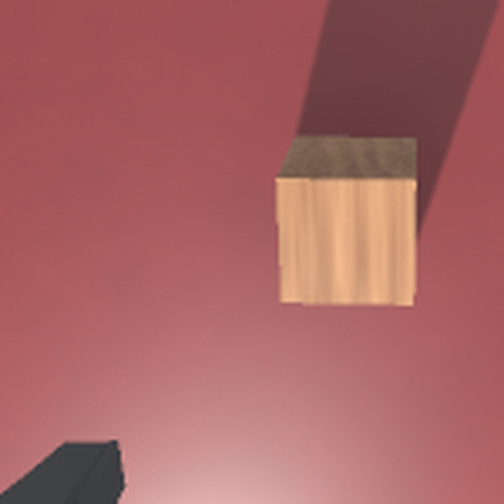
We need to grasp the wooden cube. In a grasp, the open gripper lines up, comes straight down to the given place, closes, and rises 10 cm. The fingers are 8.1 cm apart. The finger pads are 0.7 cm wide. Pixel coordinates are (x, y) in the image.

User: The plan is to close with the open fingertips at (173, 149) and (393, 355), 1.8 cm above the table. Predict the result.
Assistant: A finger catches its edge, and pushes it aside.
